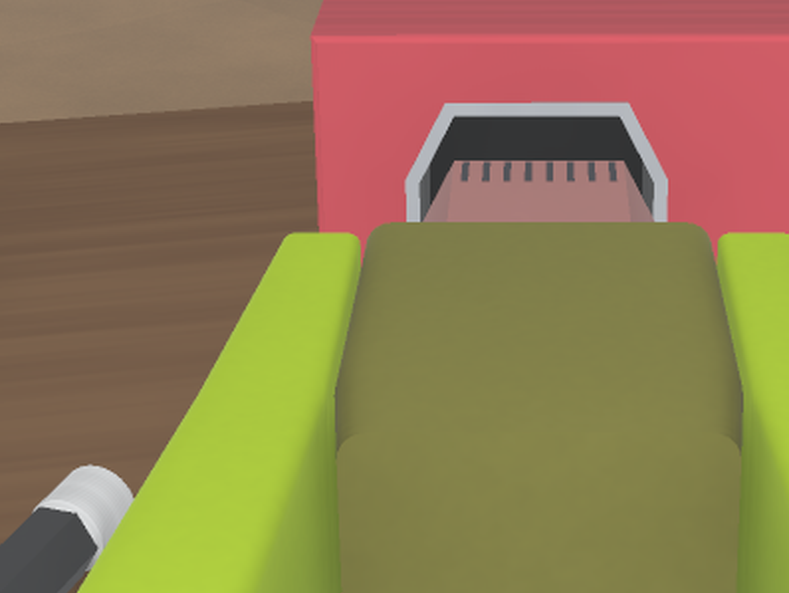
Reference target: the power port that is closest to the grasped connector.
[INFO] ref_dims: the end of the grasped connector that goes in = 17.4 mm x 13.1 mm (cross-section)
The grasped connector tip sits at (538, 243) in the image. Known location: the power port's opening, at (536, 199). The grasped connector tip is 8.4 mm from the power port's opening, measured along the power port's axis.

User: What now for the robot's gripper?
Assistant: It's lined up and straight, so push it straight in.
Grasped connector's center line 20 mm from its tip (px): (538, 376)
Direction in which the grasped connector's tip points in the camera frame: [0.00, -0.32, 0.95]
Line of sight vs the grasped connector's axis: 25 deg
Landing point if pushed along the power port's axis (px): (538, 197)
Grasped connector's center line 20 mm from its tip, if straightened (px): (540, 378)
